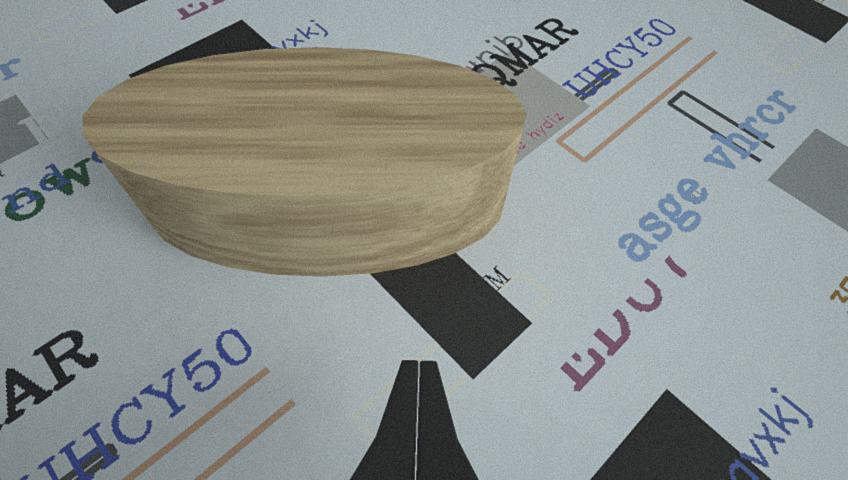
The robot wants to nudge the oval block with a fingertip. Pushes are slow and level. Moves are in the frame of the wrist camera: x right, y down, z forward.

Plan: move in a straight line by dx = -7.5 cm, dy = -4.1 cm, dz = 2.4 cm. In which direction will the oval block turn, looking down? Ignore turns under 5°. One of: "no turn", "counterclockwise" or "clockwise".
no turn
